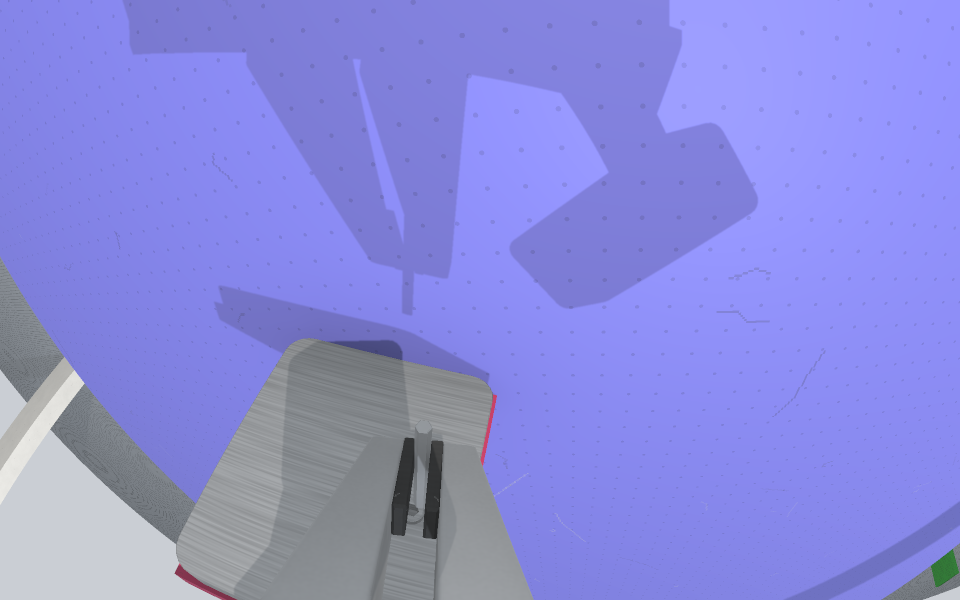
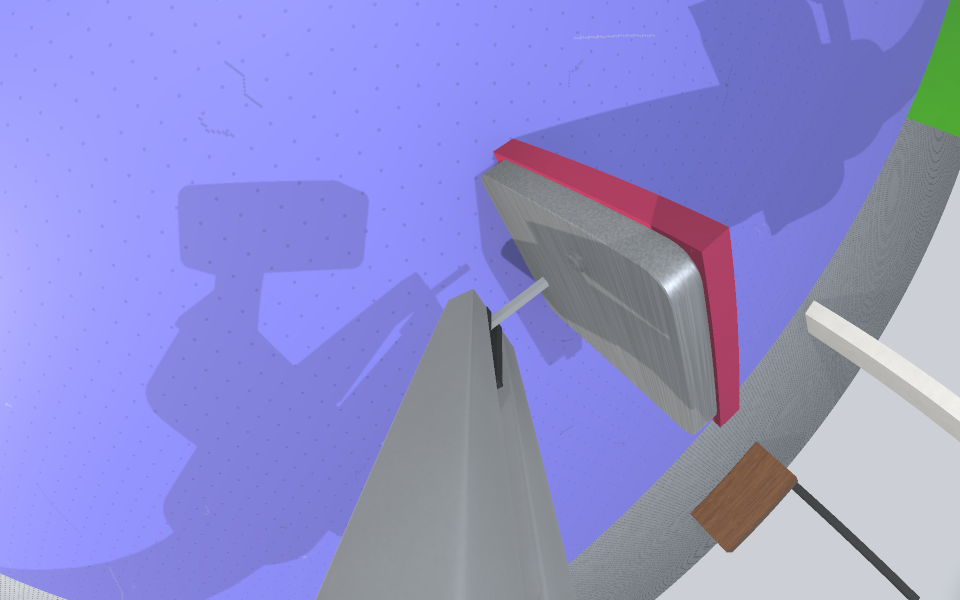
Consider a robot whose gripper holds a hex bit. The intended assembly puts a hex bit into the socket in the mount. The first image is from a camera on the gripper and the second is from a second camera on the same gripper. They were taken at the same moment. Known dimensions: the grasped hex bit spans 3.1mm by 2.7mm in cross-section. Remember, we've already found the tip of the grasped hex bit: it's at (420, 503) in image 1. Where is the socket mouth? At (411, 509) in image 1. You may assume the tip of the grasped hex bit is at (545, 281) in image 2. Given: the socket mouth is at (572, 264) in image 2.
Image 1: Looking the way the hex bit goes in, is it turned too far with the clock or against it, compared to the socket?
Against it

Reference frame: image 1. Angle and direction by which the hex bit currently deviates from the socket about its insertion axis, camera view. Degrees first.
9.2° counterclockwise

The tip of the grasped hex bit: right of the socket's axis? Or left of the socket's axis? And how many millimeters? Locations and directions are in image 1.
right, 2.0 mm

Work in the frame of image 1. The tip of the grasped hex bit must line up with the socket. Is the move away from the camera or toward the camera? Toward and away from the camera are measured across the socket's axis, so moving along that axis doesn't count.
away

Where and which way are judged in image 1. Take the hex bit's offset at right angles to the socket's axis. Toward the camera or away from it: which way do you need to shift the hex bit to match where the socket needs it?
Away

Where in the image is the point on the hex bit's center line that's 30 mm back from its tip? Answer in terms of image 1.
(423, 435)

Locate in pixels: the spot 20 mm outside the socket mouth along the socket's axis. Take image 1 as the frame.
(411, 473)

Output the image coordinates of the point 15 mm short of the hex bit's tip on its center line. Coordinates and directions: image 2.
(497, 317)

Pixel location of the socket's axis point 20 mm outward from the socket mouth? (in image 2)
(511, 311)

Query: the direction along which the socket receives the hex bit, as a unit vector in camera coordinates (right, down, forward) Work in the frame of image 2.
[0.80, -0.60, 0.08]

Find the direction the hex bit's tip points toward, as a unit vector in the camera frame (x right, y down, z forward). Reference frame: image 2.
[0.80, -0.60, 0.08]

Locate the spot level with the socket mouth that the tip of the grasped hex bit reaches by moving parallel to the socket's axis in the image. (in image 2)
(573, 260)

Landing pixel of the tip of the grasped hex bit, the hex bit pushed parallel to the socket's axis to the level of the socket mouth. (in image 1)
(419, 517)
